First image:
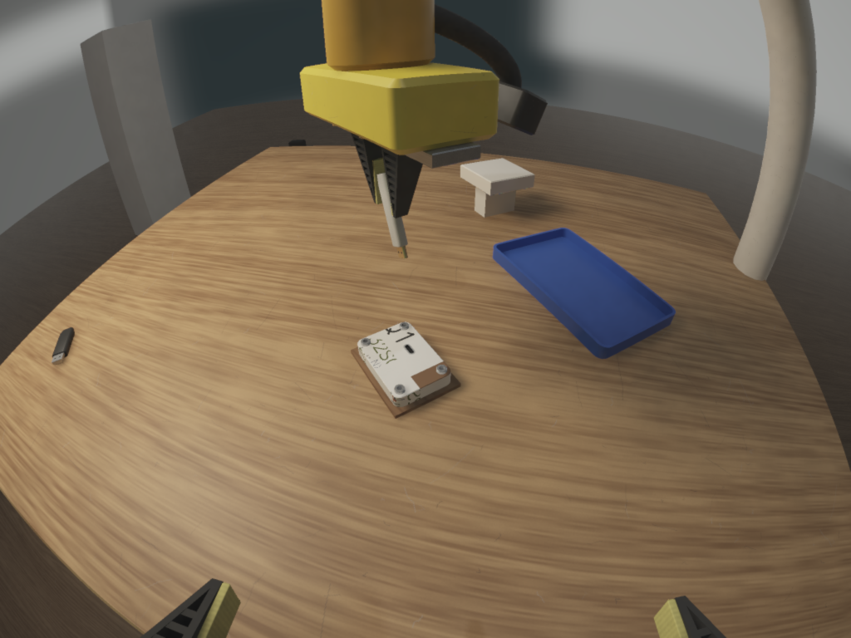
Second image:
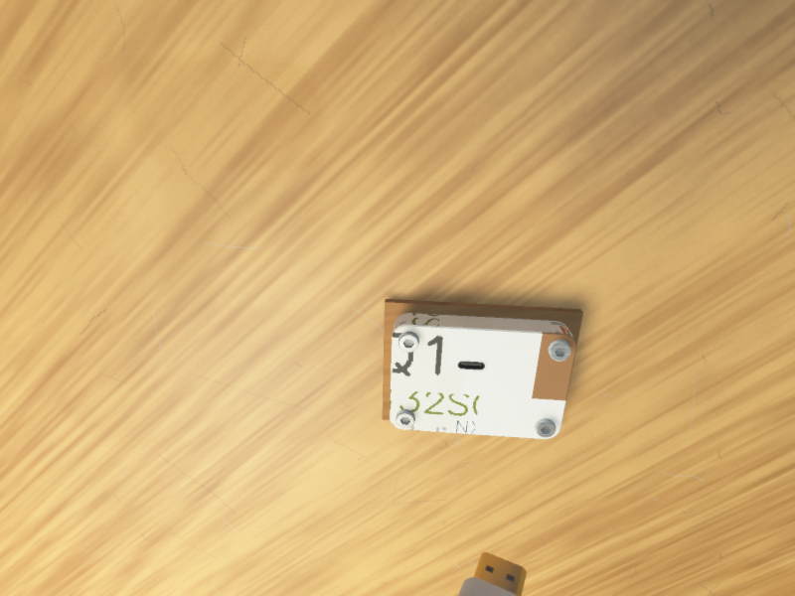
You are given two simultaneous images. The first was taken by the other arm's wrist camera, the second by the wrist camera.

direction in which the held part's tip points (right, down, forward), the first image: [0.21, 0.91, 0.37]
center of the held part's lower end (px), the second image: [503, 563]
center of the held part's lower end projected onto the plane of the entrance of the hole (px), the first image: [409, 349]
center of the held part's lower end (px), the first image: [403, 257]
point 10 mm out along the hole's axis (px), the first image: [408, 338]
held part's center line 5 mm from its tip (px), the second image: [496, 586]
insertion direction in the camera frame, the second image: [0.07, -0.37, 0.93]
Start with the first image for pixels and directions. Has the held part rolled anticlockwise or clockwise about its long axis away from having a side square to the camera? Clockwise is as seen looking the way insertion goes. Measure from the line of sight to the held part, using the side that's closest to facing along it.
anticlockwise
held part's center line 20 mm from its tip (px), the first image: [395, 222]
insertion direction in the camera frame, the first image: [0.02, 0.75, 0.66]
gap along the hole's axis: 70.6 mm
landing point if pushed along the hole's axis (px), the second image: [471, 365]
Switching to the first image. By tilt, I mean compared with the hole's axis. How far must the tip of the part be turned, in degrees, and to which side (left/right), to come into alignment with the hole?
9.6 degrees, left
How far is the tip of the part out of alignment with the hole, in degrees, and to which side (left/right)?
9.6 degrees, right
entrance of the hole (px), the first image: [409, 349]
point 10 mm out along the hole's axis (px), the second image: [474, 382]
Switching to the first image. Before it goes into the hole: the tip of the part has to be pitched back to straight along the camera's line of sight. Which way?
Away from the lens
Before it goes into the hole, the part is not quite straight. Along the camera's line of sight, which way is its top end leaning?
Away from the camera
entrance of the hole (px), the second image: [471, 365]
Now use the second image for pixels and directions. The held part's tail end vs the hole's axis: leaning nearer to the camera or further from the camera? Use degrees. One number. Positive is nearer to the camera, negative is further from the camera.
5.4
